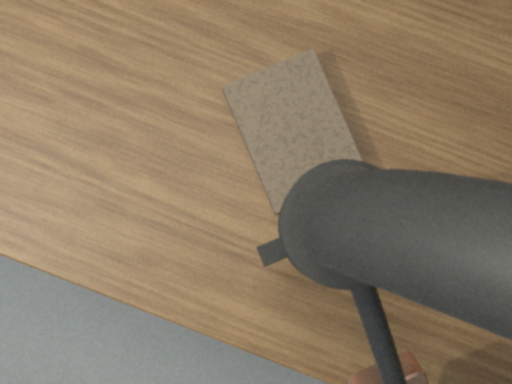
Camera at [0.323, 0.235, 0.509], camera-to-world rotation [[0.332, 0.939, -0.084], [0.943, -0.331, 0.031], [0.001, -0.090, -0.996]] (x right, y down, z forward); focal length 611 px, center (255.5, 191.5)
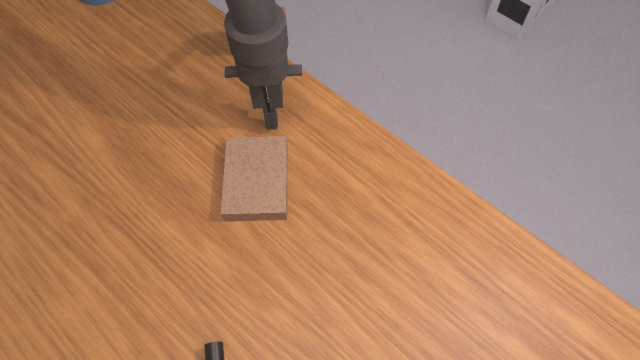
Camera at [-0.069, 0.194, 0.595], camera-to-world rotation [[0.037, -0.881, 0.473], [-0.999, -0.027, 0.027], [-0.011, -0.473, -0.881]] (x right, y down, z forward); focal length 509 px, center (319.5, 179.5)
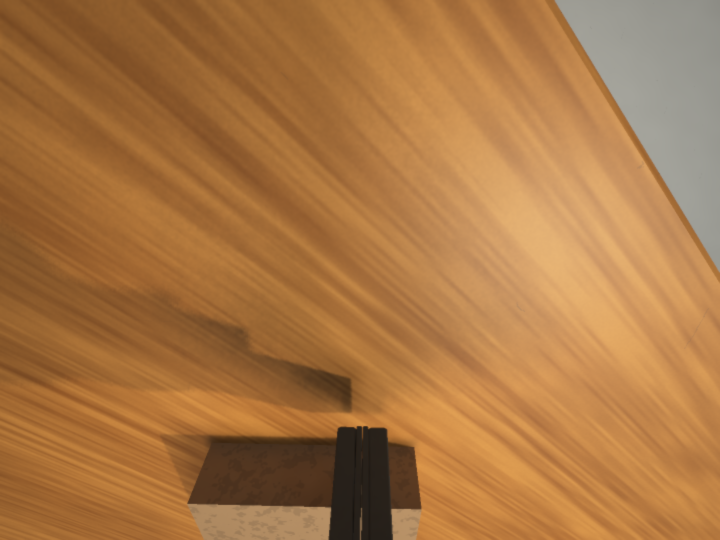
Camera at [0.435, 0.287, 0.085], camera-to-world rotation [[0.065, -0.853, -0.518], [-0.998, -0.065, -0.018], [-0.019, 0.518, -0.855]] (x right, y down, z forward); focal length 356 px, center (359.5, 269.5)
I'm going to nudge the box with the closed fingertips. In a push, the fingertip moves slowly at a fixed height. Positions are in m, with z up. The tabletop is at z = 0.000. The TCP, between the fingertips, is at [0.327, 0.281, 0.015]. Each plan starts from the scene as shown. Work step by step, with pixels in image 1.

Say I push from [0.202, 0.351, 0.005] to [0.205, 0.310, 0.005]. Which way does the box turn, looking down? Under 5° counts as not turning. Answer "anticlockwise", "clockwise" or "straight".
Center of mass: [293, 132]
Path: [337, 65] to [292, 83]
Looking along the push, its line passes 0.039 m right of the center of mass.
Pushing on the right turns it counterclockwise.
Answer: anticlockwise

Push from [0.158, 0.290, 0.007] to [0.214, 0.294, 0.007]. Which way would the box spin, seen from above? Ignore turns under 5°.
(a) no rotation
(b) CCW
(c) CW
Center of mass: [293, 132]
Path: [252, 40] to [278, 99]
The line of the push goes through the center of mass.
That leaves almost no lever to turn it.
Answer: a

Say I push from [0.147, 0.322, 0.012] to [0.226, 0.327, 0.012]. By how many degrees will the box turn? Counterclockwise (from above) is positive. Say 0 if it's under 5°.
Center of mass: [293, 132]
Path: [283, 12] to [321, 98]
Looking along the push, its line passes 0.032 m left of the center of mass.
Pushing on the left turns it clockwise.
Answer: -20

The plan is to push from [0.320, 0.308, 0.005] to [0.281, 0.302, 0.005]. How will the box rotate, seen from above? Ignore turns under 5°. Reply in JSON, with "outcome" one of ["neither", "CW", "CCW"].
Center of mass: [293, 132]
Path: [337, 213] to [315, 172]
Looking along the push, its line passes 0.001 m right of the center of mass.
That leaves almost no lever to turn it.
Answer: {"outcome": "neither"}
